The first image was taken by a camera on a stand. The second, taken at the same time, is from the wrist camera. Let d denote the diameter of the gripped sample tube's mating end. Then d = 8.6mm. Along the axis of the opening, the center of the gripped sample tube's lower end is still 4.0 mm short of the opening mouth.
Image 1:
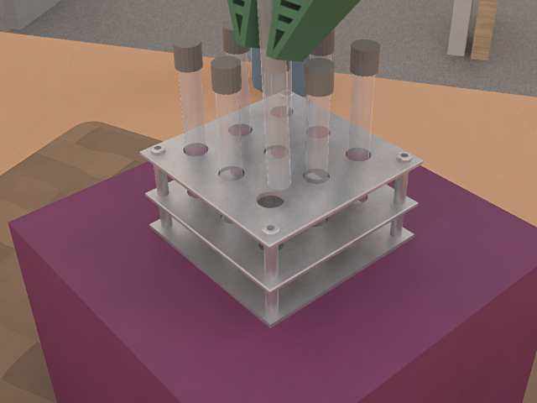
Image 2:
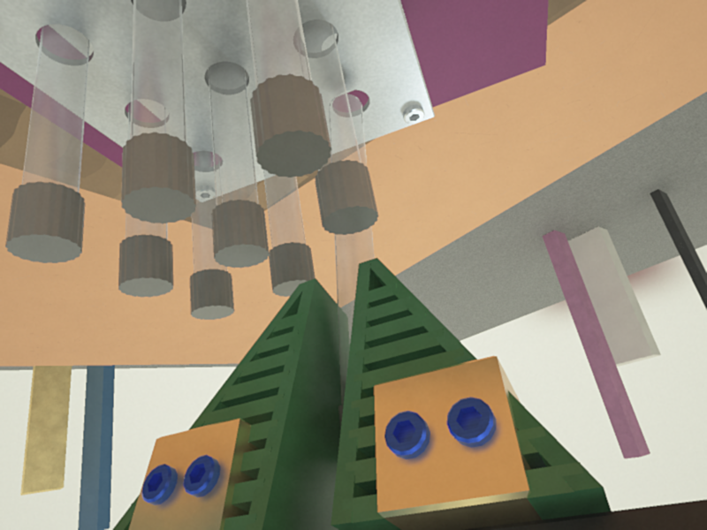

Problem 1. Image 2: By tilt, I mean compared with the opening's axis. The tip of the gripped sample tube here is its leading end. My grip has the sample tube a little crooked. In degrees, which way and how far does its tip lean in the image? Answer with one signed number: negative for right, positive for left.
-6°
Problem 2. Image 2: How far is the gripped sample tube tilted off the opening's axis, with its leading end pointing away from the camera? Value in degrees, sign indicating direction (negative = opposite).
1
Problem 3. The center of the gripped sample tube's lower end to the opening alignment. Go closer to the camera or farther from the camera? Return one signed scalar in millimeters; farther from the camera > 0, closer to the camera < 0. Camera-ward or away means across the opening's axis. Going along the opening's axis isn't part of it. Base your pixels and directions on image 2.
4.7
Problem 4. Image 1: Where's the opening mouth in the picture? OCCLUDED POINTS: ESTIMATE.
(270,199)
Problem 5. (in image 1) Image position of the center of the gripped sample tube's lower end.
(279,185)
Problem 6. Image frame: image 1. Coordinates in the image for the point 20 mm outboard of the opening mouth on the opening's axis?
(269,154)
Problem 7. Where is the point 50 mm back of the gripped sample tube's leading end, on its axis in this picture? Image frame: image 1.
(273,55)
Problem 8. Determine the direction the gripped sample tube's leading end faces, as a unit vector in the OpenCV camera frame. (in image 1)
[0.05, 0.86, 0.50]
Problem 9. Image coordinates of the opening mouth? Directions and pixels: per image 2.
(351,104)
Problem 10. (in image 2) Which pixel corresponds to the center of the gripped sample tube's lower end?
(345,104)
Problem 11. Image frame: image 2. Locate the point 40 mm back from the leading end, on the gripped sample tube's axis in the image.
(354,244)
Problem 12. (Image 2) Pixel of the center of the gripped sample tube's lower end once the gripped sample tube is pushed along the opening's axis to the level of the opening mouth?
(342,92)
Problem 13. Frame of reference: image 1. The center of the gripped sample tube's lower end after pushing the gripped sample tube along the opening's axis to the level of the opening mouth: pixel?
(279,194)
